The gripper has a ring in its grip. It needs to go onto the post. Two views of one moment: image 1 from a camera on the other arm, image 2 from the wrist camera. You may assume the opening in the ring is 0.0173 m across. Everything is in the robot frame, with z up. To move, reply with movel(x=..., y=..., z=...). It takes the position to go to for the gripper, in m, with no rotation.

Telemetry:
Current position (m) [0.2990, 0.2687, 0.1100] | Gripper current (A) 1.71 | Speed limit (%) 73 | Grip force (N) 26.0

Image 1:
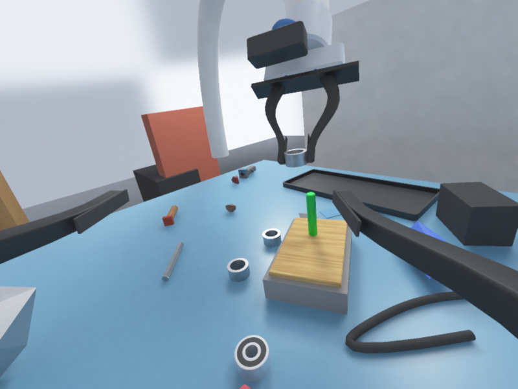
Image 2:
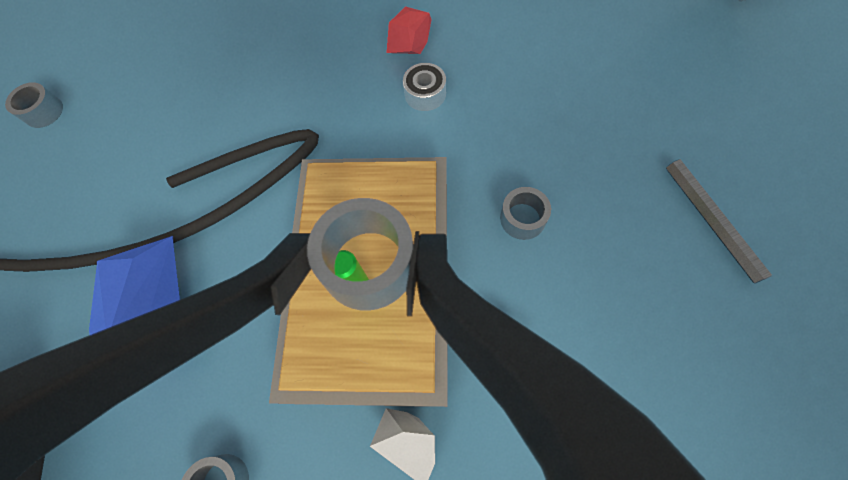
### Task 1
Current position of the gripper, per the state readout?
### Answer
[0.2990, 0.2687, 0.1100]
